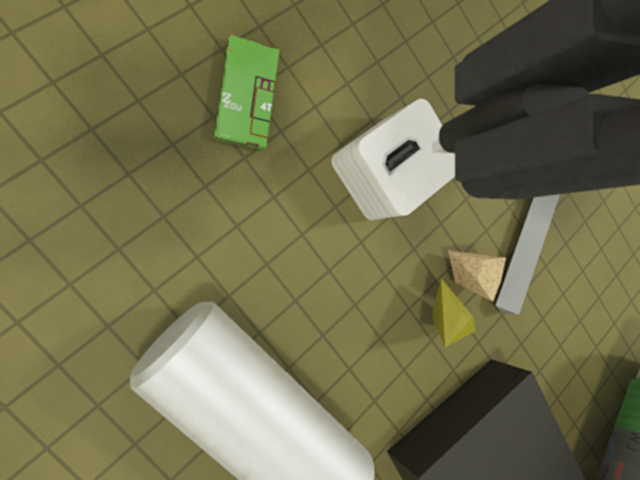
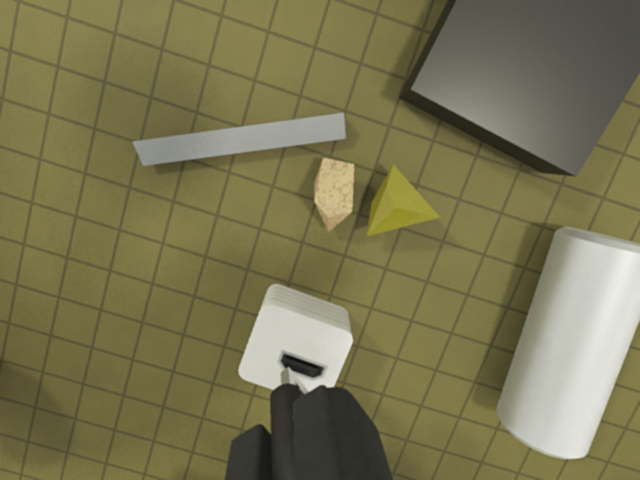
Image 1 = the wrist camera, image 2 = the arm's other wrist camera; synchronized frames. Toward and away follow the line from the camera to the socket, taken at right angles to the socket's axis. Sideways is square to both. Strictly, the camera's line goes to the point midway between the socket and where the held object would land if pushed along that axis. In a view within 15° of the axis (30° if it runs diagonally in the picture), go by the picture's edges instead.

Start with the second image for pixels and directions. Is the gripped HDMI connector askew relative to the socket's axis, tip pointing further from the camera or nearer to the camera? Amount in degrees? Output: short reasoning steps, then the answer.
If it were straight, the gripped HDMI connector would be seen about 31° from end-on
It's seen about 38° from end-on
Its tail end leans 38 - 31 = 7° further from the camera, so its tip points nearer to the camera
Final answer: nearer, 7 degrees
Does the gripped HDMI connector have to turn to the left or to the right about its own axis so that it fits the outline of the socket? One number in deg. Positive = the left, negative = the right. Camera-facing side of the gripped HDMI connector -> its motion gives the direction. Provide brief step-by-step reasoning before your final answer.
Across its tip, its midline runs from (289, 391) to (302, 383)
Matched to the socket, that would run from (293, 393) to (298, 380)
So it's rolled about 36° to the right
Final answer: 36
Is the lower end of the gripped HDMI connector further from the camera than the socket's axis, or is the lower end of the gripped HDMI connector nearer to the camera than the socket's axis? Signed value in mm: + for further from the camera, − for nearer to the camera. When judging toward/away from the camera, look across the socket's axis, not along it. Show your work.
The second image: tip at (295, 387), socket at (301, 366)
The first image: tip at (454, 146), socket at (401, 154)
Let g be the gap along the axis, d the offset away from the second image's camera, and s the offset to the right in the second image
s ≈ -1.2 mm
In the second image it looks 5.7 mm out along the axis: 0.47 g + 0.88 d + 0.01 s = 5.7
In the first image it looks 14.4 mm out along the axis: 0.57 g - 0.4 d - 0.72 s = 14.4
Solving: g = 20.6 mm, d = -4.5 mm
Final answer: -4.5
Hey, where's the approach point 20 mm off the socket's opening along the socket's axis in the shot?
(299, 401)
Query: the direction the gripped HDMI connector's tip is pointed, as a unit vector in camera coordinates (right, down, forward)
[-0.12, -0.32, 0.94]
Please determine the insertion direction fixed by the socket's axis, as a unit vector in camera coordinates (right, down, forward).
[0.01, -0.20, 0.98]
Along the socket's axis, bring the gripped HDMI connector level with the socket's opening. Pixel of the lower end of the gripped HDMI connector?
(298, 353)
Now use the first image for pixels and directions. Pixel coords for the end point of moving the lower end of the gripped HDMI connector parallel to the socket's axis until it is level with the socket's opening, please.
(413, 160)
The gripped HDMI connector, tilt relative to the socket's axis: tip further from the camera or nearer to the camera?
further
